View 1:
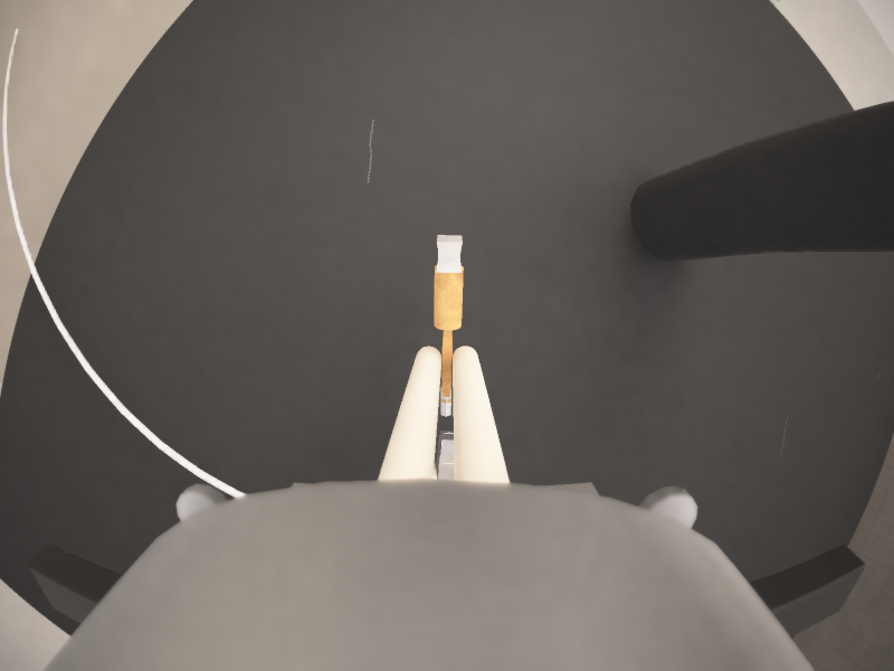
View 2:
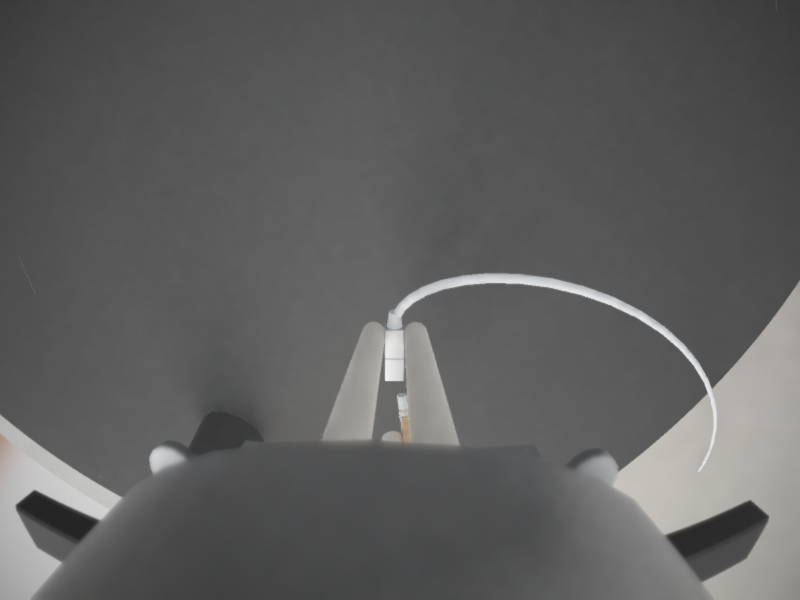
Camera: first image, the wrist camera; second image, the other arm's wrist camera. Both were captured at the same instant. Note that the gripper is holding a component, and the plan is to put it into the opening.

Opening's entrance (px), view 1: [450, 435]
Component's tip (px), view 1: [445, 413]
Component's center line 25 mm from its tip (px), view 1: [447, 357]
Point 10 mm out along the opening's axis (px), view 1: [453, 412]
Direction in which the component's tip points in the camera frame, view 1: [-0.02, 0.91, 0.42]
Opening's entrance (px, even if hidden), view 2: [394, 375]
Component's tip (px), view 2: [401, 395]
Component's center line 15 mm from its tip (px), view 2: [405, 424]
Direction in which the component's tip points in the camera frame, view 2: [-0.11, -0.97, -0.20]
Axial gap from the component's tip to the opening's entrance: 10.1 mm
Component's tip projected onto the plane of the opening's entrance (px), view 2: [401, 376]
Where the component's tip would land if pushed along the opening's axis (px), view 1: [443, 436]
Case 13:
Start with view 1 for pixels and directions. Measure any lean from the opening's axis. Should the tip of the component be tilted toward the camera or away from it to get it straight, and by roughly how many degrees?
Toward the camera, 13.3°
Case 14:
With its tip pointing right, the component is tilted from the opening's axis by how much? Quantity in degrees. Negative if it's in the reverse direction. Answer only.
4.4
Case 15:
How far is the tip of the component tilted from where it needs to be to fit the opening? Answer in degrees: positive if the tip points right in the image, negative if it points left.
+4.4°
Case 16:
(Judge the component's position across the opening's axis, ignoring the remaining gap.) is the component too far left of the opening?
yes
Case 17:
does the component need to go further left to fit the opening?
no
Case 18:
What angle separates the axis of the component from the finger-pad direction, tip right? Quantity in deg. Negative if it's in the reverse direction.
-1.7
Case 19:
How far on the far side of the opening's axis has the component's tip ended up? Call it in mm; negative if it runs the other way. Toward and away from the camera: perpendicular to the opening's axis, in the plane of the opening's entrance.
-1.7
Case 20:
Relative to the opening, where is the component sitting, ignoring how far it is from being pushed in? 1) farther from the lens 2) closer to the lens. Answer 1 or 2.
2
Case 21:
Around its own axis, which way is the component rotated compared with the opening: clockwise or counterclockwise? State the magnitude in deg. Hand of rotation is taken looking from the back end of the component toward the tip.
Can't tell exactly from this view: probably between 33.0° clockwise and 4.0° counterclockwise. A closer look or another angle would help.
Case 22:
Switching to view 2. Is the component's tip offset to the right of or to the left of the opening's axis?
Right
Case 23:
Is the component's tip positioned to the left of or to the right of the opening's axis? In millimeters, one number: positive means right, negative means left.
3.1
